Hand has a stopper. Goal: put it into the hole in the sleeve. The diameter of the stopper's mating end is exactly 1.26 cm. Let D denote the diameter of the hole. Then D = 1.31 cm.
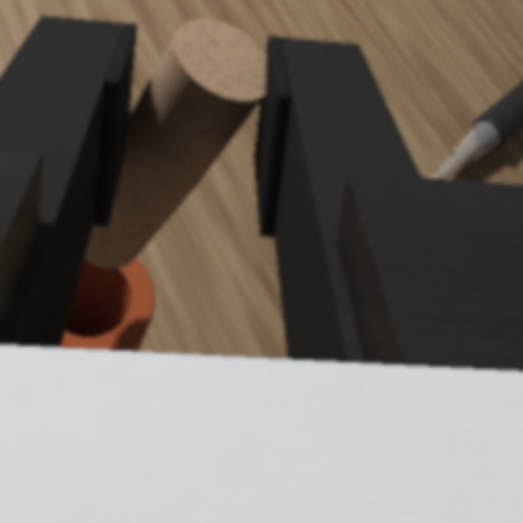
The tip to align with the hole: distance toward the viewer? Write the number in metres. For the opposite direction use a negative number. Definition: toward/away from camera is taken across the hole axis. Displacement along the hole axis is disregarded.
0.0016
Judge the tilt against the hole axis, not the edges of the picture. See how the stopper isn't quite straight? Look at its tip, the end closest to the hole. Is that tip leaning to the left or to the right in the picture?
Left
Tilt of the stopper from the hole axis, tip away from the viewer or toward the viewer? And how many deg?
7 degrees toward
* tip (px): [106, 236]
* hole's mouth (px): [88, 296]
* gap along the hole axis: 0.0143 m
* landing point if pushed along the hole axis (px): [90, 286]
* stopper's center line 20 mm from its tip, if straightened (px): [132, 154]
